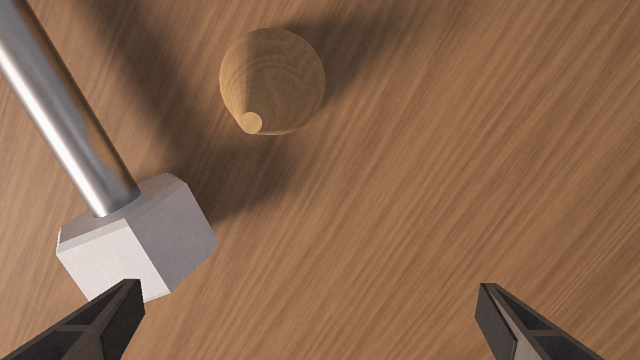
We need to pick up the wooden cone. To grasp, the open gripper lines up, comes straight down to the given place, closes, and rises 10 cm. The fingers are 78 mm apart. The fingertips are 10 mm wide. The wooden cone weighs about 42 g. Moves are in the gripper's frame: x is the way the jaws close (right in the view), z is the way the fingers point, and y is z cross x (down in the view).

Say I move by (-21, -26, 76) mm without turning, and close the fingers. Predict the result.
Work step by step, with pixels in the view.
Open fingertips: (150, 111) and (362, 115)
Their height above the table: 65 mm
Way in: clear.
The fingers overlap it by 16 mm from their tips.
Width at the pads: 16 mm
Once gripped, the pads press on it about 15° from head-on.
Weight: about 42 g
Center of mass: (267, 91), 0 mm horizontally from the middle of where it's gripped
The pads can hold that.
Answer: It's held firmly, and lifts cleanly.
